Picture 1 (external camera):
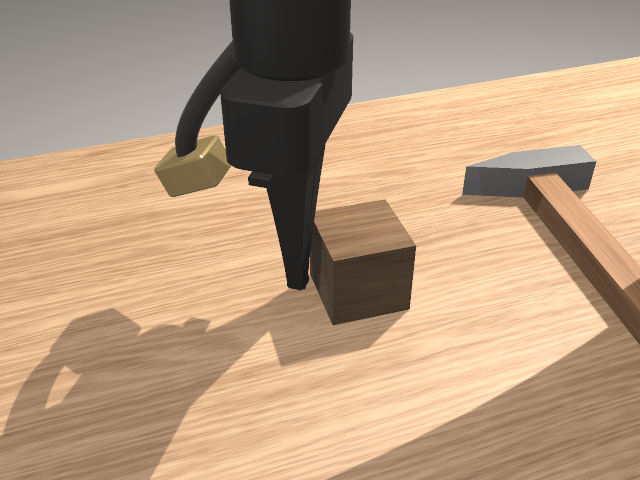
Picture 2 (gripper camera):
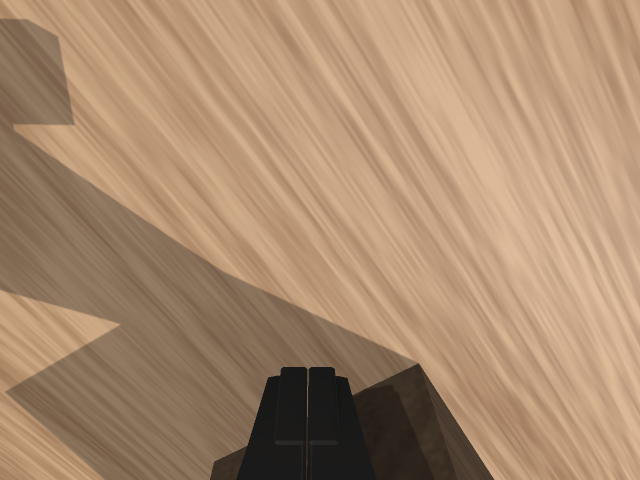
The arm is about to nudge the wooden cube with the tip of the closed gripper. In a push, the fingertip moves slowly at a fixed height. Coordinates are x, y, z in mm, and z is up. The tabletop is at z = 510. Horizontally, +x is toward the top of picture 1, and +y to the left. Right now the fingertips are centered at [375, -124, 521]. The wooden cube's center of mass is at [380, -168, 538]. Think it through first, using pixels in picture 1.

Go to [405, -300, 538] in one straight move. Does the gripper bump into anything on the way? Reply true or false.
Path of the gripper's tip: [298, 283] to [539, 239]
Height above the table: 11 mm to 28 mm
After 1 mm, a finger hits the wooden cube at [315, 223].
Answer: true
